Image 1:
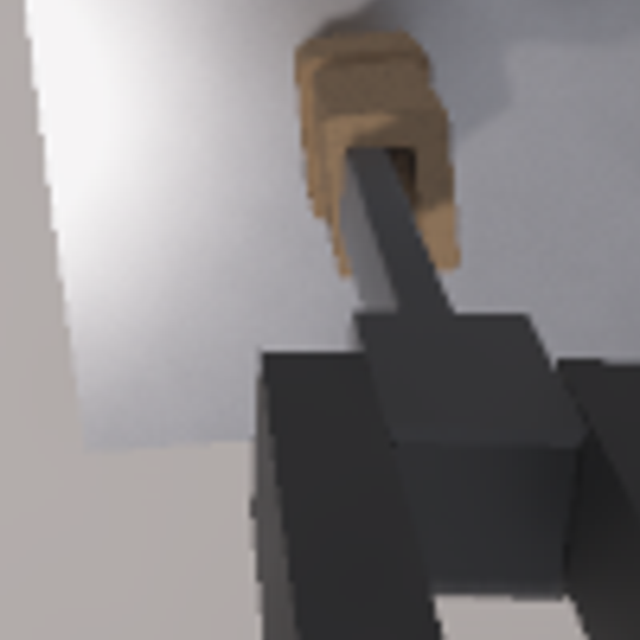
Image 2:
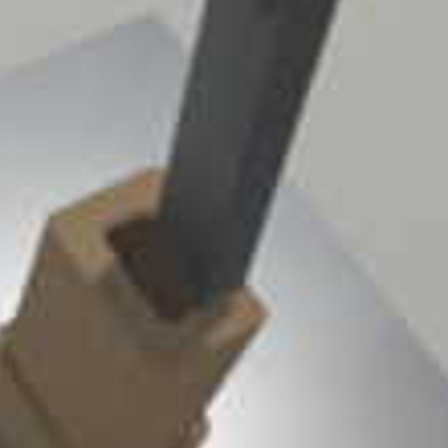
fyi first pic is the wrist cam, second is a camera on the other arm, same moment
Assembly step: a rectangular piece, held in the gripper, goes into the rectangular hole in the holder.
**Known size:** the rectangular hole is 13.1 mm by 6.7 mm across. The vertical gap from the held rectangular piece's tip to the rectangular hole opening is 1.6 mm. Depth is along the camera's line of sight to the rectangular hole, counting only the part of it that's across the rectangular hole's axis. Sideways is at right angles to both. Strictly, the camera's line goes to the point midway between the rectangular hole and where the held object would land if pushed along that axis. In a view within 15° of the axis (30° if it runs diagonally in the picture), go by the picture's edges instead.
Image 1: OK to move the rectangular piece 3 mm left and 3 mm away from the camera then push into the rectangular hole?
No. That move goes the wrong way. Tilt the rectangular piece's back end 7° towards the camera, pivoting on its tip. Turn it 8° counterclockwise, as seen from its back end. Move the rectangular piece 3 mm right and 3 mm away from the camera. Then slide it straight in.
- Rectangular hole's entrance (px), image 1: [392, 195]
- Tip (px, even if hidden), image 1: [362, 188]
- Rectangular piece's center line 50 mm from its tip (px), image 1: [431, 386]
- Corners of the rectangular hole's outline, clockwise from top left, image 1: [363, 150], [414, 145], [422, 239], [371, 244]
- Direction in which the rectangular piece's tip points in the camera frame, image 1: [0.02, -0.31, 0.95]
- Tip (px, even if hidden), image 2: [197, 255]
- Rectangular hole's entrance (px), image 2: [157, 264]
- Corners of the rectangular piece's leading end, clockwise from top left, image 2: [156, 224], [192, 212], [240, 288], [203, 301]
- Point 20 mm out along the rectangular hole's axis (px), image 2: [202, 169]
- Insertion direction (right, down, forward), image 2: [-0.10, 0.56, 0.82]
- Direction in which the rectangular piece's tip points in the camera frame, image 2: [-0.01, 0.63, 0.77]
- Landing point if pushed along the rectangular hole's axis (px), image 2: [194, 262]
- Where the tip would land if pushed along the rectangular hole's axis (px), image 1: [361, 185]
